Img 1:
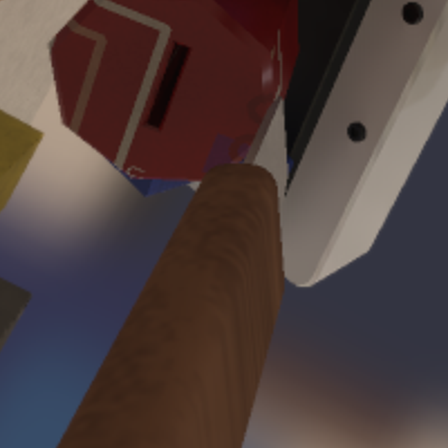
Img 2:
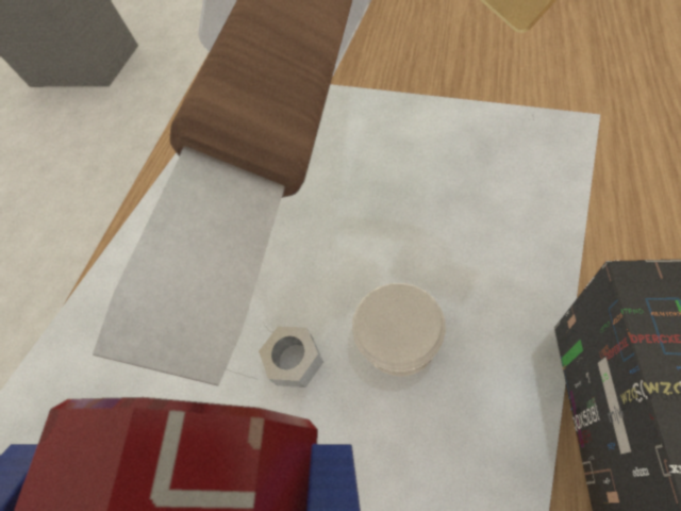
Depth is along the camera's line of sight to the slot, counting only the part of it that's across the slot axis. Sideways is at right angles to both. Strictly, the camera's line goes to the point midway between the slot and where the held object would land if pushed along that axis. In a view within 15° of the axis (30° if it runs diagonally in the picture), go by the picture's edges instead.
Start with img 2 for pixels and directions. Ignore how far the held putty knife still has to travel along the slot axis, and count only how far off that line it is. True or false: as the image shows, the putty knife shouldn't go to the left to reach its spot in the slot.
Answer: True
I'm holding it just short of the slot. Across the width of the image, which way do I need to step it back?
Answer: To the right.
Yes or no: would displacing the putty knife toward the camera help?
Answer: No
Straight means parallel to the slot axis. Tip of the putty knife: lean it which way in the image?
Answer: Right
